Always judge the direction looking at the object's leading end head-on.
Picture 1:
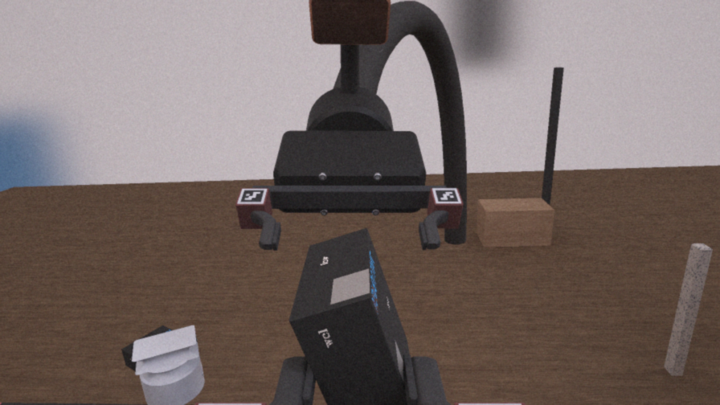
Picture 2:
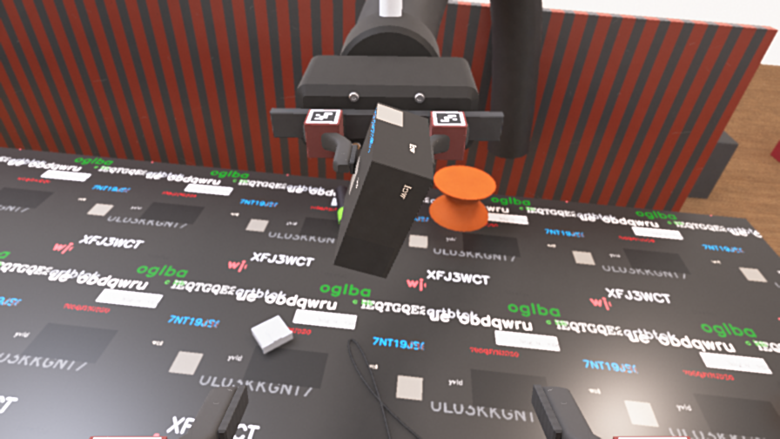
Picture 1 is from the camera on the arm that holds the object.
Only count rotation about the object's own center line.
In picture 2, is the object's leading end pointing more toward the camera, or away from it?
Toward
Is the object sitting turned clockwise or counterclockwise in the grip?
Clockwise
